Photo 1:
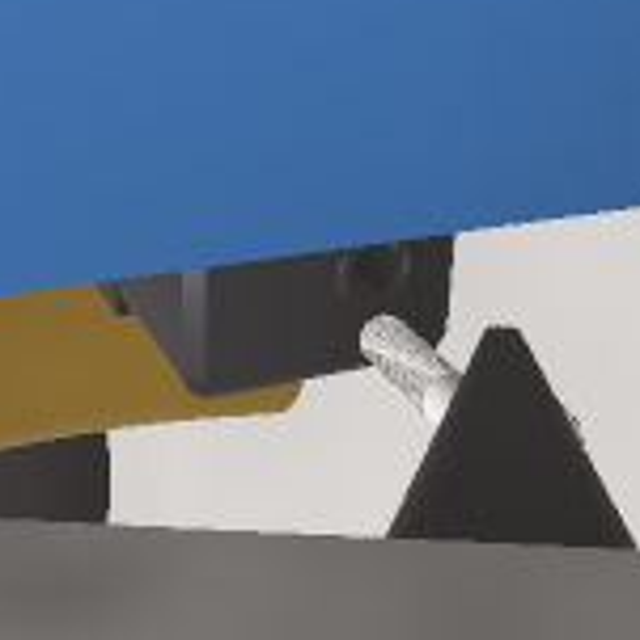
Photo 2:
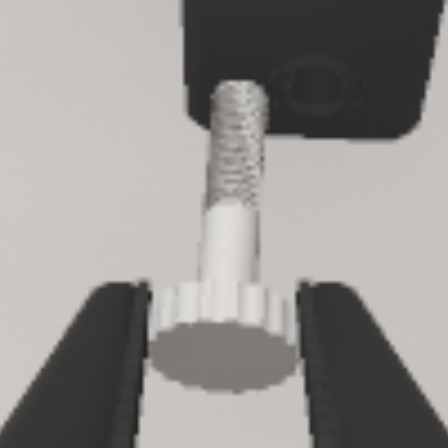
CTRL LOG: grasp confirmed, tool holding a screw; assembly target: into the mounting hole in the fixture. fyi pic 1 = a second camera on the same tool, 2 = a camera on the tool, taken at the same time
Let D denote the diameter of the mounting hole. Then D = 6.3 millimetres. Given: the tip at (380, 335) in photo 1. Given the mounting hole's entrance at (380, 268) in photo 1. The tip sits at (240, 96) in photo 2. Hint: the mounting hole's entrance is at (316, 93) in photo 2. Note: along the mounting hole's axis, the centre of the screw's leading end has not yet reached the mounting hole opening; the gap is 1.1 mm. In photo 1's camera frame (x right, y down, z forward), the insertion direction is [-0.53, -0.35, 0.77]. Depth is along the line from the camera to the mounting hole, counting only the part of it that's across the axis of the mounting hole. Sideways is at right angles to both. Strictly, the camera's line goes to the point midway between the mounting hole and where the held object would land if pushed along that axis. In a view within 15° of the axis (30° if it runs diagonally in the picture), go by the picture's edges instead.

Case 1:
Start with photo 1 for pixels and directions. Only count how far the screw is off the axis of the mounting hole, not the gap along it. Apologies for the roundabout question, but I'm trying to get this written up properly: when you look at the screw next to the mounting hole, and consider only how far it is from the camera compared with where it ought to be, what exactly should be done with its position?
Move it closer to the camera
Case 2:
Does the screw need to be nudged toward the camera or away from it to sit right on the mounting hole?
Toward it
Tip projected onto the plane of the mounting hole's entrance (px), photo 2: (240, 89)
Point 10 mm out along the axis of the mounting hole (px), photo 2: (315, 167)
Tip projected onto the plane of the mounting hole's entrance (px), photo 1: (376, 332)
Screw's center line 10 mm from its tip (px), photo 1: (420, 373)
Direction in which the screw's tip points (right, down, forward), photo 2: [0.06, -0.77, 0.64]
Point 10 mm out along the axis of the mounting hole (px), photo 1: (422, 302)
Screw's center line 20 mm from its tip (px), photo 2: (229, 254)
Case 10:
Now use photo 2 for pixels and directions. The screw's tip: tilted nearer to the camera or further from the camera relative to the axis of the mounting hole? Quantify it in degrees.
0 deg
